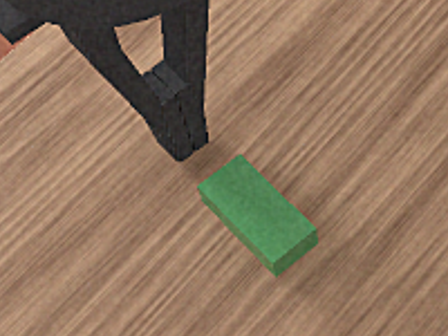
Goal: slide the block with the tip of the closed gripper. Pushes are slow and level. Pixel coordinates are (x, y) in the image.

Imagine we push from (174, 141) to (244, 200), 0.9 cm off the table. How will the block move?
It slides along with almost no turn.
